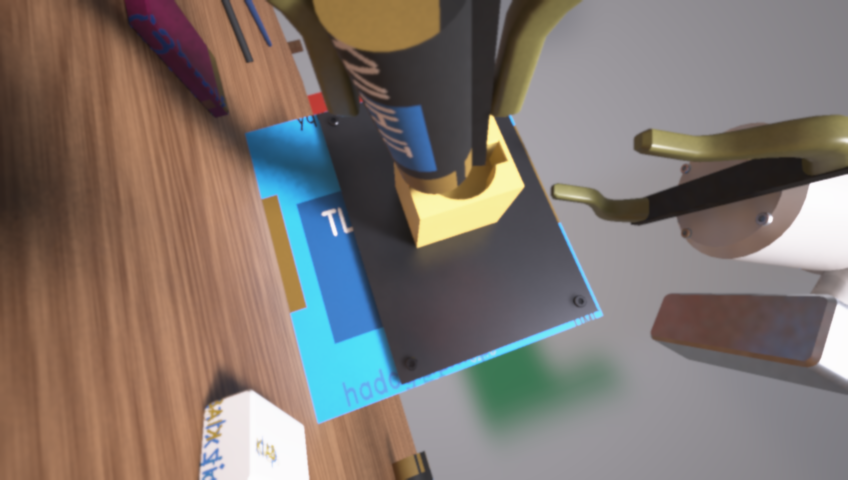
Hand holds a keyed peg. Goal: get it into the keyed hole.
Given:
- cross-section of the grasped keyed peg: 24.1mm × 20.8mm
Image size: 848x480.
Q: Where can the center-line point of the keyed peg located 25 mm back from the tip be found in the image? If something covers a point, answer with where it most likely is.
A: (422, 109)

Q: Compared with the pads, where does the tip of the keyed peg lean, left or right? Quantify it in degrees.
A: 7° right

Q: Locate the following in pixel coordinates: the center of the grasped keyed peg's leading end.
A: (434, 158)

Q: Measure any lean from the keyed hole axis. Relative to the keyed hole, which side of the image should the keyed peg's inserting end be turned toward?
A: Left

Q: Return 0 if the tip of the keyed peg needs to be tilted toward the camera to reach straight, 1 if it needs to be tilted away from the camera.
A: 0

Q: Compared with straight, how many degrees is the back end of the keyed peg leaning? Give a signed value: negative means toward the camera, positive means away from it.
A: -6°

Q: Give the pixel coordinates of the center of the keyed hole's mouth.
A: (457, 163)

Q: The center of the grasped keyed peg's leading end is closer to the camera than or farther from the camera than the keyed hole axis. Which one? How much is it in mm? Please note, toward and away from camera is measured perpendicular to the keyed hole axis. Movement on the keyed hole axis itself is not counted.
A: 3.5 mm closer

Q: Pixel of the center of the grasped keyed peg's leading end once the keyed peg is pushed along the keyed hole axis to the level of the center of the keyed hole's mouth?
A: (433, 169)

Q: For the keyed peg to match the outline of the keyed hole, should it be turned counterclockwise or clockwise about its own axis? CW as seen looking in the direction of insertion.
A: Counterclockwise

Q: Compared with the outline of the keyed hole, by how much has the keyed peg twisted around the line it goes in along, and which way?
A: Clockwise, 19°.

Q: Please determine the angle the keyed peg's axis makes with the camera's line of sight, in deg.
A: 24
